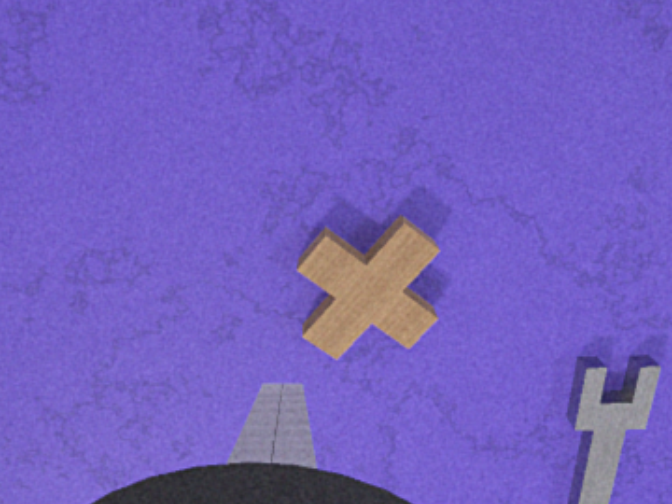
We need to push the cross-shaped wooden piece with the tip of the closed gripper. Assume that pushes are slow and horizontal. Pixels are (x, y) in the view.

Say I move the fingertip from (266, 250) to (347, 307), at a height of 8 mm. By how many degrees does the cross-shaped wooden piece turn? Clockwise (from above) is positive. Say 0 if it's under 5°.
-23
